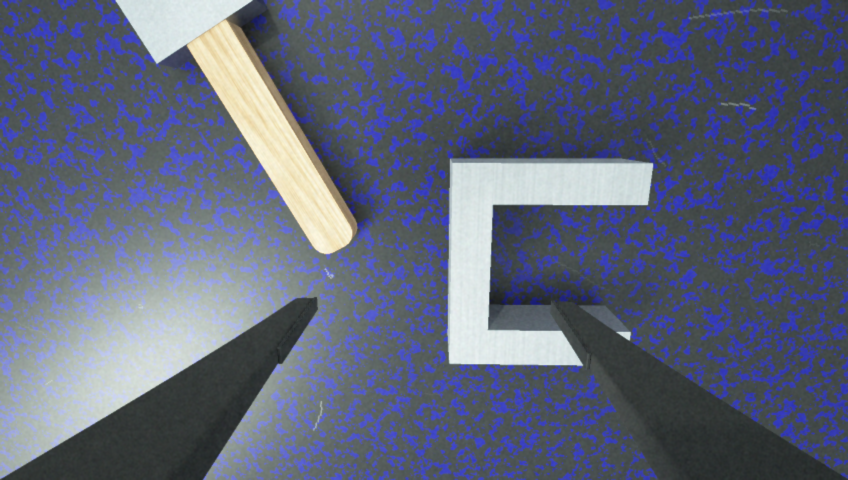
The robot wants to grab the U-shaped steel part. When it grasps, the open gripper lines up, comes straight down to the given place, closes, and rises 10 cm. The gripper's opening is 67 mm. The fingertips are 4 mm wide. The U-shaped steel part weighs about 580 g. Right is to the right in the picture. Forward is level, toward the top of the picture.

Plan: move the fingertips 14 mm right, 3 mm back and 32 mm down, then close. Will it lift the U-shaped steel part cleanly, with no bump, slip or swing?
No

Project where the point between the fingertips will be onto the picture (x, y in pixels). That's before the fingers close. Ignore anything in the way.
(471, 277)

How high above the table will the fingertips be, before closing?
35 mm

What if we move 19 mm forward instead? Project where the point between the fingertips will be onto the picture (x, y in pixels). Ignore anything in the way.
(433, 241)

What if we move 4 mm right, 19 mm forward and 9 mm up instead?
(449, 250)

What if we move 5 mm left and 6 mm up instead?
(413, 313)
